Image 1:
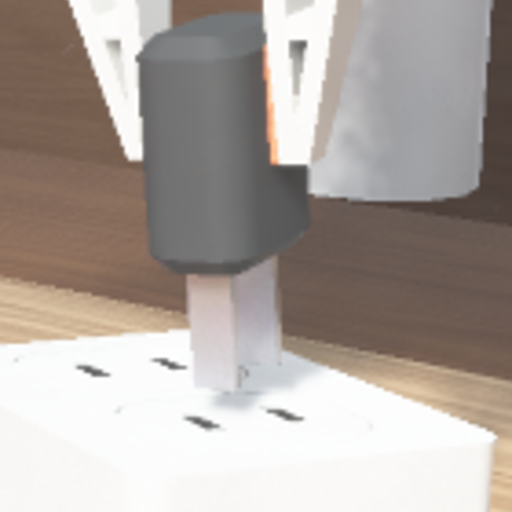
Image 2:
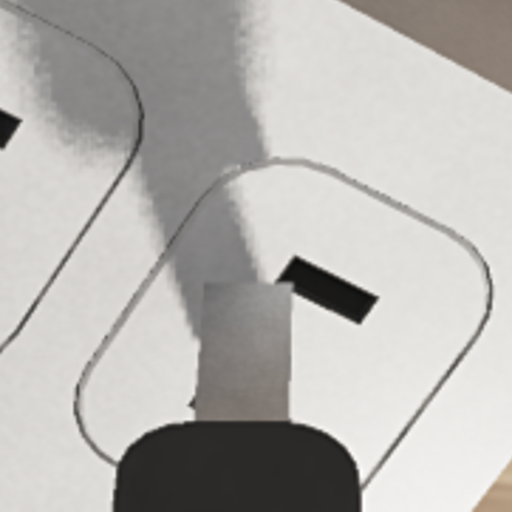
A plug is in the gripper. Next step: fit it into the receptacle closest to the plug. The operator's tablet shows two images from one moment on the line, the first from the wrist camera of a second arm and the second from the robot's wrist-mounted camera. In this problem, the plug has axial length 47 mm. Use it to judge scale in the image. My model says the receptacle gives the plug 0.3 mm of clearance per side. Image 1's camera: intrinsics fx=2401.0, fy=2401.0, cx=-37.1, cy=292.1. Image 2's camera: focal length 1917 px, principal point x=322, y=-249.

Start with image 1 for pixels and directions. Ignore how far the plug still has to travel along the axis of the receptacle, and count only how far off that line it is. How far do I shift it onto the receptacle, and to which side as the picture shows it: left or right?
1.0 mm to the right
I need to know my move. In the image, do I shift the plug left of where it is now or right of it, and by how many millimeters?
Right of it, 1.0 mm
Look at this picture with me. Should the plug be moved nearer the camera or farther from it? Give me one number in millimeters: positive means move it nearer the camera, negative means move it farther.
+4.2 mm
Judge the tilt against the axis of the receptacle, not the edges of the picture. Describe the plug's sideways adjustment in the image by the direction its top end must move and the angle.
Right, 6°
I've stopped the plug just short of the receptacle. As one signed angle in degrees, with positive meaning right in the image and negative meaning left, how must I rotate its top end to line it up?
6°
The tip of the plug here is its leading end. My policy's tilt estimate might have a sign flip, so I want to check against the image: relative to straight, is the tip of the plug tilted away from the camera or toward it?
The tip is tilted away from the camera.
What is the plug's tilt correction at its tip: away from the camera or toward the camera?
The tip needs 3° toward the camera.
